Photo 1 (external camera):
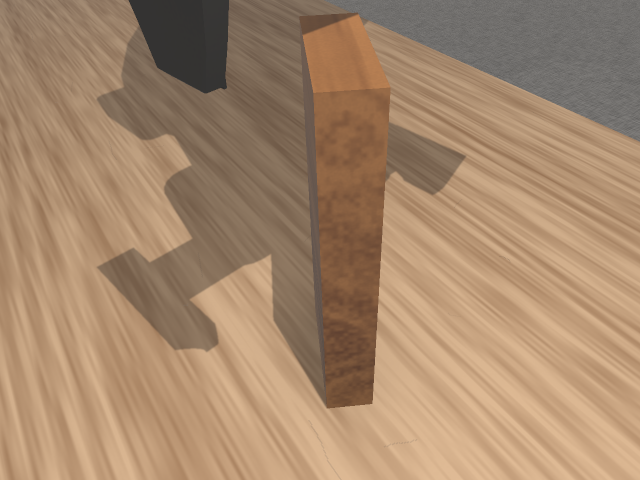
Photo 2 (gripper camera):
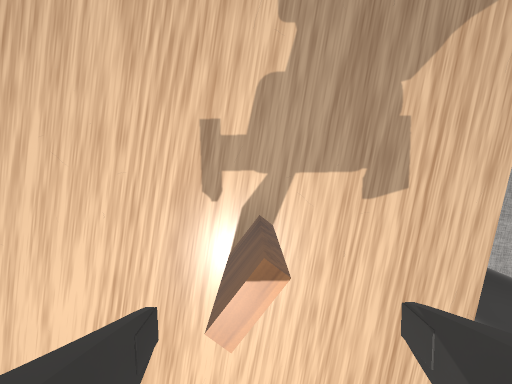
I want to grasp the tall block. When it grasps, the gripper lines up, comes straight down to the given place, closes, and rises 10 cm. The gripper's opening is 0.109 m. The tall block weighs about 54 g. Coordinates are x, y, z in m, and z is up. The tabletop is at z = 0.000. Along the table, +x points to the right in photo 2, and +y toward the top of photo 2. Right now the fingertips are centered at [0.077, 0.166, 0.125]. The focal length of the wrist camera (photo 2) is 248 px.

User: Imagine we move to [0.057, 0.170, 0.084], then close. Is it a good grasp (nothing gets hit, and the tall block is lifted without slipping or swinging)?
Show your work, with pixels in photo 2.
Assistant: Open fingertips: [152, 276] and [330, 272]
Their height above the table: 0.084 m
Way in: clear.
The fingers overlap it by 0.034 m from their tips.
Width at the pads: 0.038 m
Once gripped, the pads press on it head-on.
Weight: about 54 g
Center of mass: [249, 261], 0.002 m horizontally from the middle of where it's gripped
The pads can hold that.
Answer: Yes.
